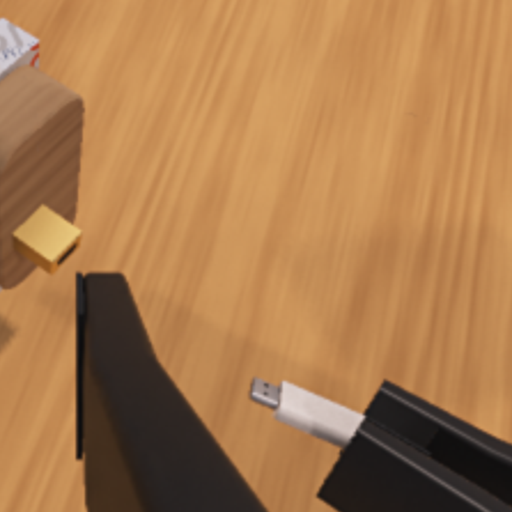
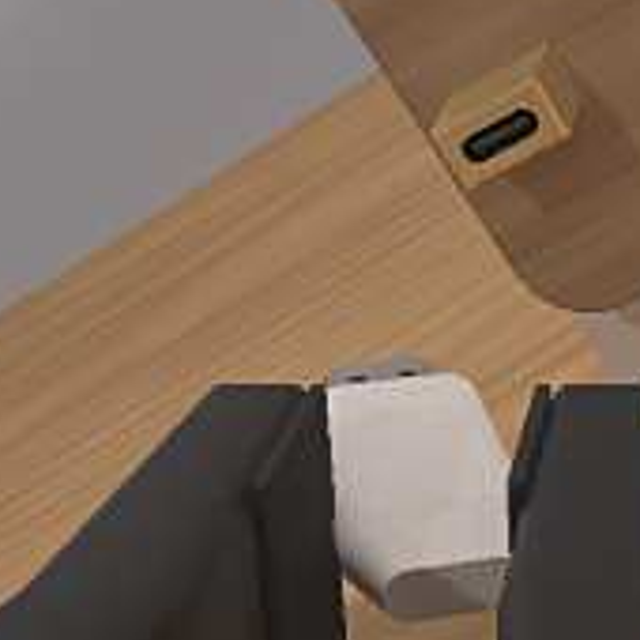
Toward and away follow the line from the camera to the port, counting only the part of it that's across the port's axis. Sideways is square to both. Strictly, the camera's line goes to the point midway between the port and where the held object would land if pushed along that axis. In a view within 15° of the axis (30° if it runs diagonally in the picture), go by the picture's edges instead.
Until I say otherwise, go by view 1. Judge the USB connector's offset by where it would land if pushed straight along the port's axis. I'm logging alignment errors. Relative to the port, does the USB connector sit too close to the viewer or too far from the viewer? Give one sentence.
It sits too close to the viewer.
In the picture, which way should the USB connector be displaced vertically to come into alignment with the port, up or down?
Up
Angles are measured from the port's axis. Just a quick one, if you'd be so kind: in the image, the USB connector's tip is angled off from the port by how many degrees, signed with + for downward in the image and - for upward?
+12°
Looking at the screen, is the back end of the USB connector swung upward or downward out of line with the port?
upward
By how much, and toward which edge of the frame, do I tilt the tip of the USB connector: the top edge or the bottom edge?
12° toward the top edge
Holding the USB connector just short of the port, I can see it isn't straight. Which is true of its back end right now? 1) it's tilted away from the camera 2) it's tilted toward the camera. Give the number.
1
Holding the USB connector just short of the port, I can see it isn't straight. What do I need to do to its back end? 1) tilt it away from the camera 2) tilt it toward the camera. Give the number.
2
